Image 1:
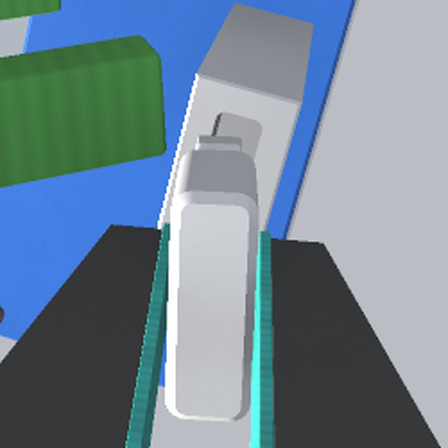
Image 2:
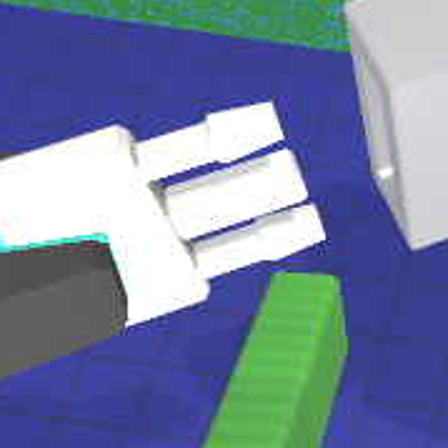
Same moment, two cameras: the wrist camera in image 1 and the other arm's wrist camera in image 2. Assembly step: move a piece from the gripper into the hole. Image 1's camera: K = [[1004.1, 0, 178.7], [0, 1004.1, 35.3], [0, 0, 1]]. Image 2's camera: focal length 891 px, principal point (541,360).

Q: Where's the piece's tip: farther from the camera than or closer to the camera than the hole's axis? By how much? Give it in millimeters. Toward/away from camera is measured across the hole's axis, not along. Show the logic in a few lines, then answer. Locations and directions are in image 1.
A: Image 1: tip at (217,203), hole at (223,184)
Image 2: tip at (299,172), hole at (379,137)
Let g be the gap along the axis, d the offset away from image 1's camera, and s the offset to the right in image 1
s ≈ 0.0 mm
In image 1 it looks 2.6 mm out along the axis: 0.39 g + 0.92 d = 2.6
In image 2 it looks 11.2 mm out along the axis: 0.98 g - 0.13 d + 0.12 s = 11.2
Solving: g = 11.2 mm, d = -1.9 mm
Final answer: closer, 1.9 mm
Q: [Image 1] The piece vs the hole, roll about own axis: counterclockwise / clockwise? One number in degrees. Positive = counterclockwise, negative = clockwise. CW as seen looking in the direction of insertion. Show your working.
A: Across its tip, its midline runs from (195,202) to (239,204)
Matched to the hole, that would run from (196,197) to (238,208)
So it's rolled about 12° counterclockwise
Final answer: 12
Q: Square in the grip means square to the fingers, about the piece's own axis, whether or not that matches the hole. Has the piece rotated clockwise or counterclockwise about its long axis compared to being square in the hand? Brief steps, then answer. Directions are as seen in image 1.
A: Across its tip, its midline runs from (195,202) to (239,204)
Square in the fingers, that would run from (195,201) to (238,204)
So it's rolled about 2° counterclockwise
Final answer: counterclockwise
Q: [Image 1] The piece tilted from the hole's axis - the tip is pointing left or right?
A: left
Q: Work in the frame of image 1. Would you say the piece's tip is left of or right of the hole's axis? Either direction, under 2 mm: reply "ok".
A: ok
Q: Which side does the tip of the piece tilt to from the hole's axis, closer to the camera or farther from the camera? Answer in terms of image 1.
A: farther
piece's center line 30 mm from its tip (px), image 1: (212,295)
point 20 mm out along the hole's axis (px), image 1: (204,243)
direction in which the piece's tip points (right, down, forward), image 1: [0.06, -0.16, 0.99]
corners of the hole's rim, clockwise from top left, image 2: (359,54), (380,91), (397,209), (379,175)
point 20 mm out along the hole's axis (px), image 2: (228,185)
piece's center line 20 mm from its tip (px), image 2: (146,223)
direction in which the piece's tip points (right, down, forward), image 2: [0.93, -0.34, 0.13]
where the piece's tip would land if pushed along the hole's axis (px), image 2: (381,147)
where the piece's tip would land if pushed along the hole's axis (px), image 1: (226,173)
